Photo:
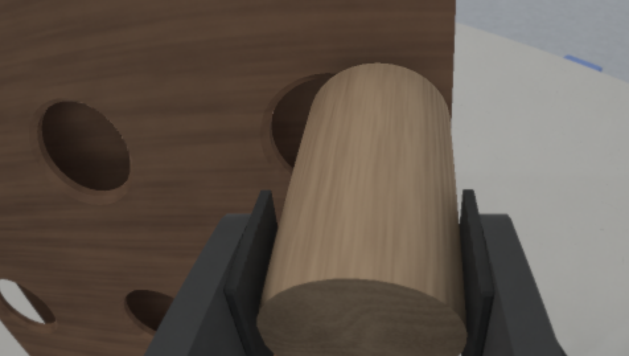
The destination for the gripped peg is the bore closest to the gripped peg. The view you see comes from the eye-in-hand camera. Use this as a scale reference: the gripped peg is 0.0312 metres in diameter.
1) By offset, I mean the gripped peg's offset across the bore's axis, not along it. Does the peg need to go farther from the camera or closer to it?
Farther from the camera, by 7.6 mm.
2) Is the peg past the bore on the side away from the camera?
No
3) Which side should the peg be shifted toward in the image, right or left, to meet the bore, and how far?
Left, 9.6 mm
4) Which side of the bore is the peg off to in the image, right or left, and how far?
Right, 9.6 mm
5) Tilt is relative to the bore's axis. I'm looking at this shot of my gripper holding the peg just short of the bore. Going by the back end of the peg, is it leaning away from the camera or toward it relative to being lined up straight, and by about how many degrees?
Away from the camera, 6°
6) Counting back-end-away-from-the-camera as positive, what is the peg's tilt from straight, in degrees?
6 degrees
